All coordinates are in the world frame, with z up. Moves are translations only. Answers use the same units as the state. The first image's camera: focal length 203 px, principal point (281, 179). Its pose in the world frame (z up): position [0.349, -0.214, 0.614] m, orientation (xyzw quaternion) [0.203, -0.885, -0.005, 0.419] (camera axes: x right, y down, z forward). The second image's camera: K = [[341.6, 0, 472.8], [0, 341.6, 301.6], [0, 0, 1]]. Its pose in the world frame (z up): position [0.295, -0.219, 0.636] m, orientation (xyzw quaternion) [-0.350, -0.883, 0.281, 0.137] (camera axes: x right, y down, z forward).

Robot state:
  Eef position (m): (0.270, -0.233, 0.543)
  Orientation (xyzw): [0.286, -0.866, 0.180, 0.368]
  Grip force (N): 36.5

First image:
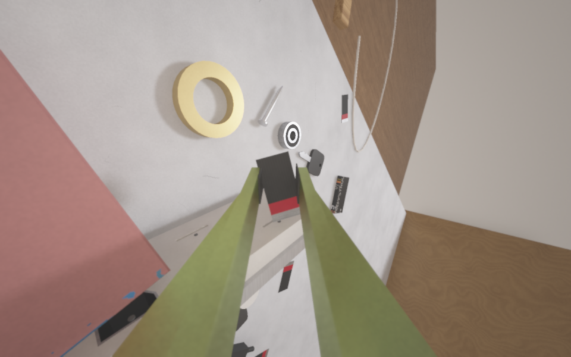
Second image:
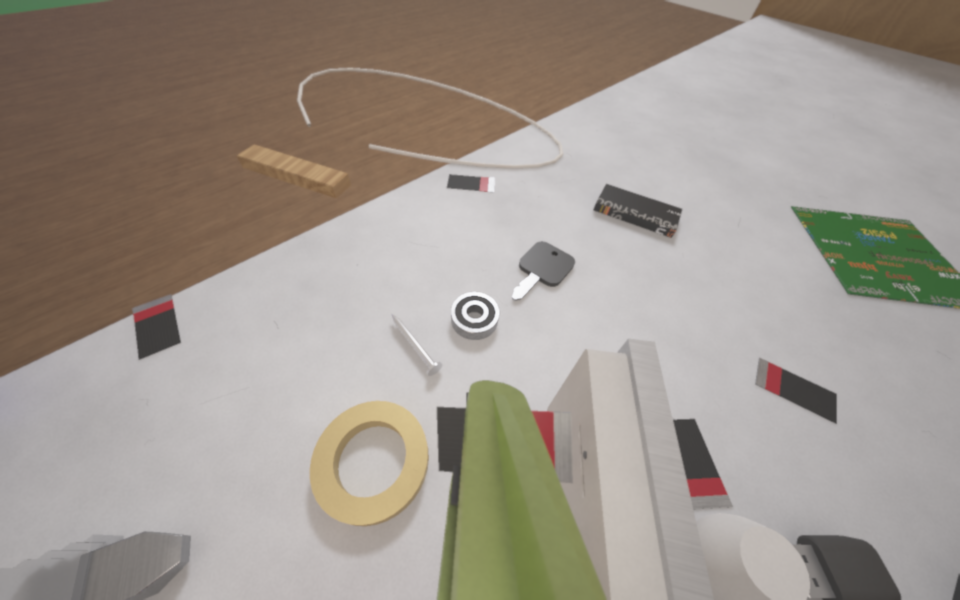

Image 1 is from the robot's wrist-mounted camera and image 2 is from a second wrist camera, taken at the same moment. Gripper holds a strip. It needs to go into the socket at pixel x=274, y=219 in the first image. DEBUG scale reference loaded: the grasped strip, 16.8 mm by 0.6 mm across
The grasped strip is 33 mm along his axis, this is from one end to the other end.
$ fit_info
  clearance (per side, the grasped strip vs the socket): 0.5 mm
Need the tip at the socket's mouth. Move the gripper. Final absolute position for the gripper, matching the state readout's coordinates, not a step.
(0.266, -0.229, 0.531)
